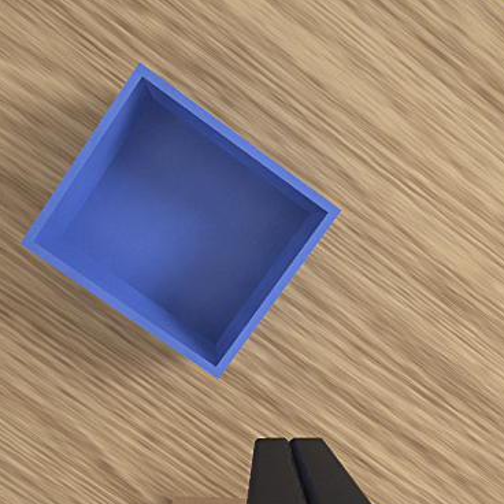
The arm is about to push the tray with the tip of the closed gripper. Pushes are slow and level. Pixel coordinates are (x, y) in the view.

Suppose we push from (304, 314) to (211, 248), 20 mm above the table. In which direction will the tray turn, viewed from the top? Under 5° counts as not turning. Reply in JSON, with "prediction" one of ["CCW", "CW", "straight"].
{"prediction": "straight"}
